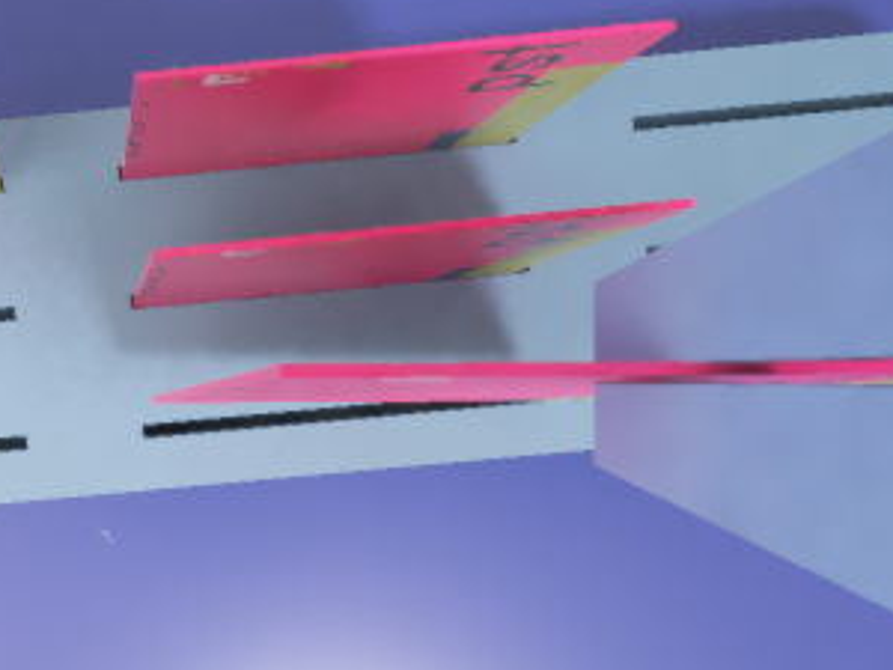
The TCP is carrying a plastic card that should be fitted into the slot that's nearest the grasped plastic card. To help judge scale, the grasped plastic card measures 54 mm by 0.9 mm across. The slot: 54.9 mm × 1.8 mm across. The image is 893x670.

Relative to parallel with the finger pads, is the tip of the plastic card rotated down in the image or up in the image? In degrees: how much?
down, 2 degrees
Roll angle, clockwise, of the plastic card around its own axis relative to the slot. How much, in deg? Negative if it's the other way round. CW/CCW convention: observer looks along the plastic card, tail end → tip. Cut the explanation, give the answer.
5
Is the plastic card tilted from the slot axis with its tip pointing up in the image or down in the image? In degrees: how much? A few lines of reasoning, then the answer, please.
Tip at (366, 398)
50 mm back along its center line: (507, 385)
If it were straight, that would be at (482, 385)
The difference has a component of 0.1 px down in the image
At about 11.28 px/mm, that's 0.1 / 11.28 = 0.0 mm
Its tail end leans asin(0.0 / 50) = 0° that way
So: 0 degrees
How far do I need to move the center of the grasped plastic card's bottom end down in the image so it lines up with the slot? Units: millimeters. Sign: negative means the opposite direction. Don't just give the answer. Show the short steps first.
Tip at (366, 398), slot at (342, 413)
Gap along the axis ≈ 16.3 mm
Pushed straight in, it lands at (341, 400)
Its miss has a component of 12.3 px up in the image
Scale that way ≈ 7.27 px/mm
Offset = 12.3 / 7.27 = 1.7 mm
So: 1.7
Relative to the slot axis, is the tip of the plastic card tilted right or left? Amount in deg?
left, 3 degrees
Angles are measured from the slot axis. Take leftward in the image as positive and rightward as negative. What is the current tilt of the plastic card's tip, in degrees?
3°
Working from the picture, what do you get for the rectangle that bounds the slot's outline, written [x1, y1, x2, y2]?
[146, 388, 540, 437]
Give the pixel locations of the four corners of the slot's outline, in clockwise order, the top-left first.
(146, 424), (538, 388), (540, 401), (147, 437)
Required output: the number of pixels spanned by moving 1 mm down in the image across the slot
7.3
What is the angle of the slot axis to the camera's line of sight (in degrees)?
11 degrees
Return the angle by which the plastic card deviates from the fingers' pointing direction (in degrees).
2 degrees
